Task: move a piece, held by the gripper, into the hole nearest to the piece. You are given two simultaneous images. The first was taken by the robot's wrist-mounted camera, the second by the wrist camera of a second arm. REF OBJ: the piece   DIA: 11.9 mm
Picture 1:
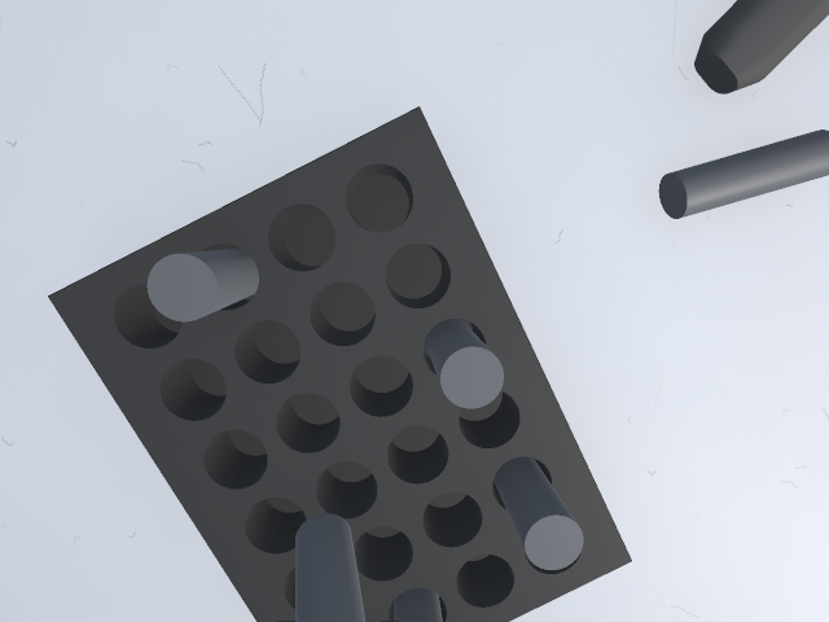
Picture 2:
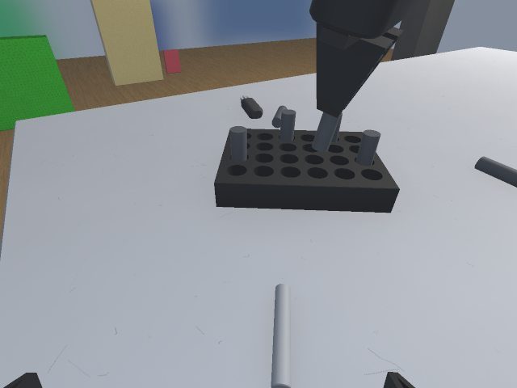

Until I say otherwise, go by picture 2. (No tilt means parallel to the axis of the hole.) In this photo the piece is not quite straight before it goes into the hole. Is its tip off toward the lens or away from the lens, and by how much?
Toward the lens, 7.8°
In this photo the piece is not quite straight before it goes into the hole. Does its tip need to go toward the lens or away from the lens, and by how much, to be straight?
Away from the lens, 7.8°
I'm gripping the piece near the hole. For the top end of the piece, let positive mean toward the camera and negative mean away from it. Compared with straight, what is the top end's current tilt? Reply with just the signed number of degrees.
-7.8
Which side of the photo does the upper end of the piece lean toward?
The right.
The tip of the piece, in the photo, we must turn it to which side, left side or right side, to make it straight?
right
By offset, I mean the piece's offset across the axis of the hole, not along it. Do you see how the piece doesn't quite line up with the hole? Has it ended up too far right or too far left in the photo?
It's ended up too far right.
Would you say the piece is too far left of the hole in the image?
No
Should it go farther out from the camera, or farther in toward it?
Farther out from the camera, 5.0 mm.
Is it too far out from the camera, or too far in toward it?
Too far in toward the camera, 5.0 mm.
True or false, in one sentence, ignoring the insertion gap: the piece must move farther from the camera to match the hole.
True, it must move farther from the camera.
